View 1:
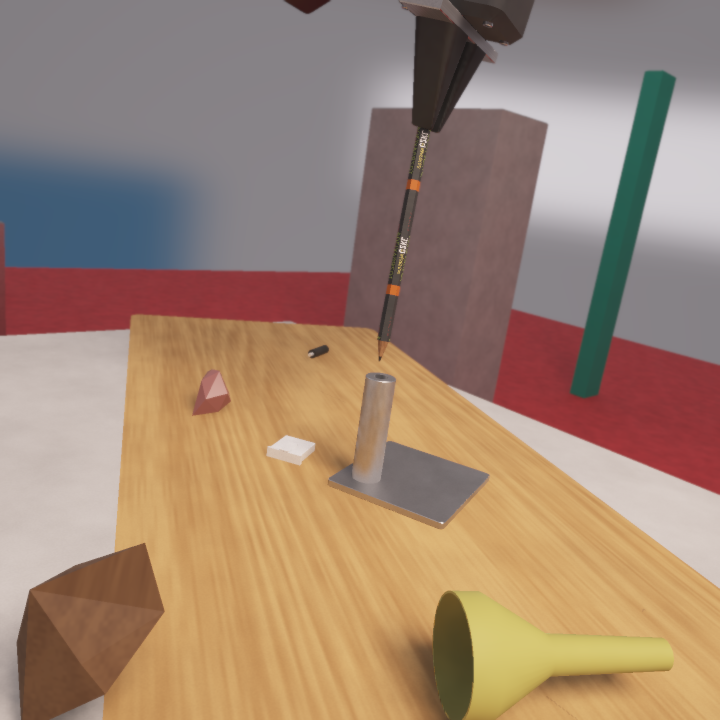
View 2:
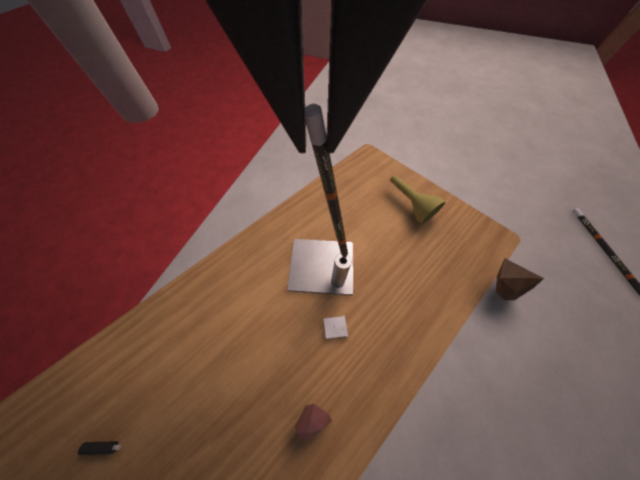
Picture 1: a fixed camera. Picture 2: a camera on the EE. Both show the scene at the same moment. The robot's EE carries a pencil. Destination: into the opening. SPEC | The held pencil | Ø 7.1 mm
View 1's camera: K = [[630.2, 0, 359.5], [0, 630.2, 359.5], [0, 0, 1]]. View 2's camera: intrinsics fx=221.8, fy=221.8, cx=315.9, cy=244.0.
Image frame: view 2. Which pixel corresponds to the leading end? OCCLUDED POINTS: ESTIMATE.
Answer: (345, 258)
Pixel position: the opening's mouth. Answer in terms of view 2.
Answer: (343, 260)
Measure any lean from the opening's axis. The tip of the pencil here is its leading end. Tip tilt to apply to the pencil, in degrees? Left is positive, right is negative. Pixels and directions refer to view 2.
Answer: +11°
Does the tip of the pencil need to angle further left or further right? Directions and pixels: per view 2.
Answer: Further left
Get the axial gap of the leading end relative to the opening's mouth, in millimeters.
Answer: 8.8 mm
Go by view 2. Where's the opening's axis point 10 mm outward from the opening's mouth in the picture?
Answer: (344, 256)
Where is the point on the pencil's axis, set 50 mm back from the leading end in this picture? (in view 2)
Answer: (339, 233)
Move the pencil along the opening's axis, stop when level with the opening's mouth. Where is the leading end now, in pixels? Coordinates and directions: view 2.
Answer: (344, 262)
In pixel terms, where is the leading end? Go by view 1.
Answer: (379, 361)
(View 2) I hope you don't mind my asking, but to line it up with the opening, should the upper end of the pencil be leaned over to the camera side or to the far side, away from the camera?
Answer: Far side
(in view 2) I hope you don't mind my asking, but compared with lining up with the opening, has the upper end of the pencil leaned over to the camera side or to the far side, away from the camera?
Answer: Camera side
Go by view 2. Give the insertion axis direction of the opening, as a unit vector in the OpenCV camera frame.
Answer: [0.00, 0.48, 0.88]
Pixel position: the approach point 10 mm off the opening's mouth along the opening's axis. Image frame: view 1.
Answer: (383, 359)
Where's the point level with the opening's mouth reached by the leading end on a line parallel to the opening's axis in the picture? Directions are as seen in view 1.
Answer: (377, 376)
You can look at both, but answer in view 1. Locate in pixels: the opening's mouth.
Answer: (381, 376)
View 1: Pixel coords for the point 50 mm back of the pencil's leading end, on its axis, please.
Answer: (396, 272)
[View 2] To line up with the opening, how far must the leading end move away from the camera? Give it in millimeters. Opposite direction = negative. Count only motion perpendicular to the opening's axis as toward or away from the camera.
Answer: 1.5
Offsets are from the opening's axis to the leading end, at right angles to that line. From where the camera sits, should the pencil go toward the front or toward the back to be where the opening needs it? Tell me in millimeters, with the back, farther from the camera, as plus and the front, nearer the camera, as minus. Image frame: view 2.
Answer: +1.5 mm
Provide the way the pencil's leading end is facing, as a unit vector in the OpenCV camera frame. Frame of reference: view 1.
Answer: [-0.19, 0.98, 0.06]
